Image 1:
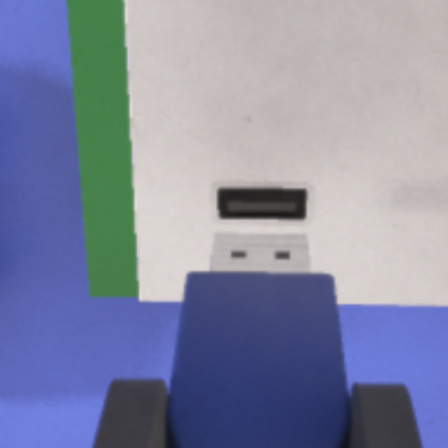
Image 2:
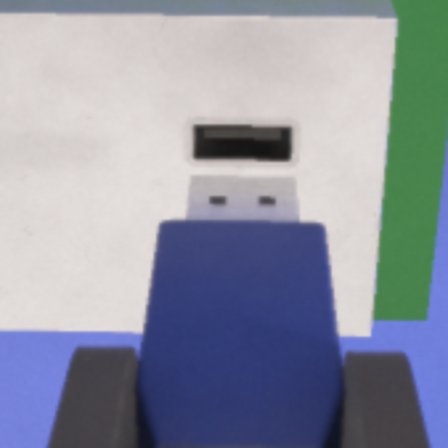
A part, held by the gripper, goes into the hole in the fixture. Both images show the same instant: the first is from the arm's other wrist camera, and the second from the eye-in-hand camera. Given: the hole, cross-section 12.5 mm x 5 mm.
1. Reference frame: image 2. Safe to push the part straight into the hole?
Yes. It's lined up and straight, so guide it straight in.

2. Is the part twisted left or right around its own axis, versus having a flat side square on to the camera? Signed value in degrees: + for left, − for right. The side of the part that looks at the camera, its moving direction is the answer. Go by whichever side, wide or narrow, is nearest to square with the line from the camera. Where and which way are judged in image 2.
0.0
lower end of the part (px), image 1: [260, 247]
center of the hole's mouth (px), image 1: [262, 203]
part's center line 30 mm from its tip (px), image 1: [258, 400]
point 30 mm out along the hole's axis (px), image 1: [260, 328]
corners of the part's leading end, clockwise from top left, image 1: [213, 231], [307, 232], [306, 263], [213, 262]
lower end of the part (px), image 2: [242, 191]
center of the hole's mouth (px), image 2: [242, 142]
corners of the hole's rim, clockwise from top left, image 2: [191, 124], [293, 125], [291, 161], [191, 159]
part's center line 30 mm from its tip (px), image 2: [240, 366]
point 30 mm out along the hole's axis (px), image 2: [239, 286]
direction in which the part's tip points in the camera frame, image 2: [0.02, -0.44, 0.90]
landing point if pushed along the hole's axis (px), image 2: [243, 142]
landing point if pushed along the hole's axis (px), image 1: [261, 204]

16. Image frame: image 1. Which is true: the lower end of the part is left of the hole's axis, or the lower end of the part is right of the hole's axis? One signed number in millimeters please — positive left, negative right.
0.1
